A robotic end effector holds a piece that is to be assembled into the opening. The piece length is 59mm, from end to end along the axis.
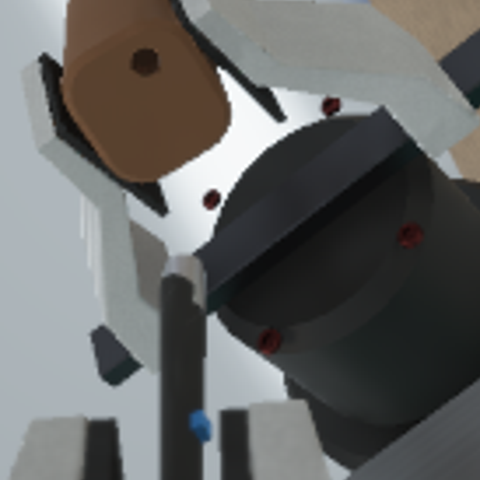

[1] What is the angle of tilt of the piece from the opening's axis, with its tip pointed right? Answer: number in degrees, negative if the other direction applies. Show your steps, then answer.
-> Tip at (183, 270)
20 mm back along its center line: (182, 400)
If it were straight, that would be at (204, 386)
The difference has a component of 24.4 px left
At about 11.73 px/mm, that's 24.4 / 11.73 = 2.1 mm
Its rear end leans asin(2.1 / 20) = 6° that way, so its tip points right
=> 6
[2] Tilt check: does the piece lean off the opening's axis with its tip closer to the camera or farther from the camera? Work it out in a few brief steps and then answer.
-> Tip at (183, 270)
20 mm back along its center line: (182, 400)
If it were straight, that would be at (204, 386)
The difference has a component of 10.2 px farther from the camera
At about 9.91 px/mm, that's 10.2 / 9.91 = 1.0 mm
Its rear end leans asin(1.0 / 20) = 3° that way, so its tip points closer to the camera
=> closer
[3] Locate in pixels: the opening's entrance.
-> (146, 62)
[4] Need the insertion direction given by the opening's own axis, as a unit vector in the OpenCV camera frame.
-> [-0.15, -0.29, 0.95]
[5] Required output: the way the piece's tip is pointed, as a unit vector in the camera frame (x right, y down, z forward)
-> [-0.05, -0.36, 0.93]
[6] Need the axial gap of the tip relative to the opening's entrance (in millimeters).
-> 64.1 mm
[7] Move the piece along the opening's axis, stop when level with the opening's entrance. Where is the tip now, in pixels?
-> (148, 71)
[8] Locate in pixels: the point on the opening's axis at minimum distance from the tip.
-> (180, 257)
